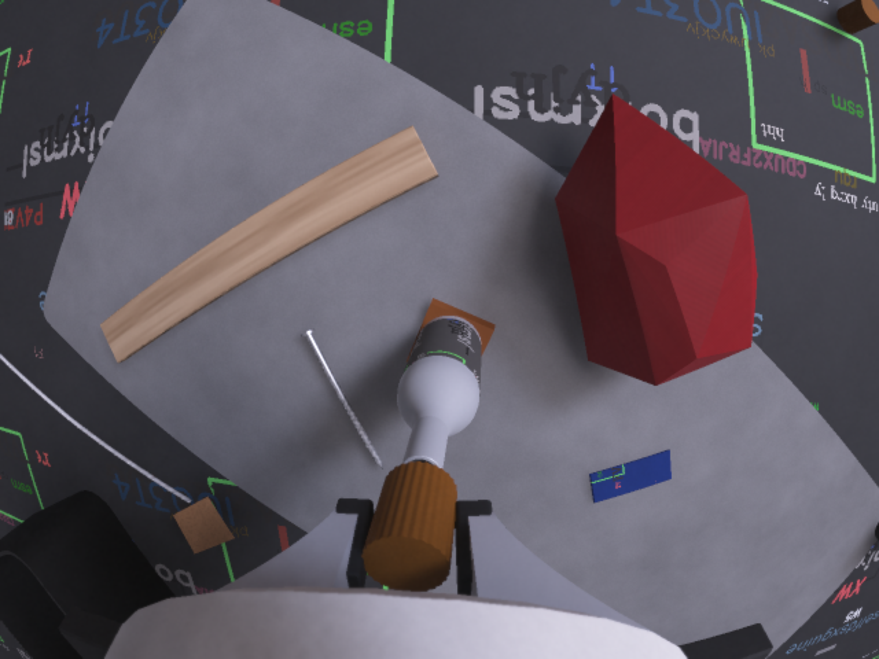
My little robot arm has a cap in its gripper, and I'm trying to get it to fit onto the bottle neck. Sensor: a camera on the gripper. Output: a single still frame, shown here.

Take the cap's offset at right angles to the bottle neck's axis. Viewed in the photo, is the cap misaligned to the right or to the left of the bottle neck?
Right

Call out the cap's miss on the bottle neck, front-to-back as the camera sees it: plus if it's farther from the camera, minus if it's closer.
-4 mm

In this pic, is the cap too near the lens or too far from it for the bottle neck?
Too near

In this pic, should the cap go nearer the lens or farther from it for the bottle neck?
Farther
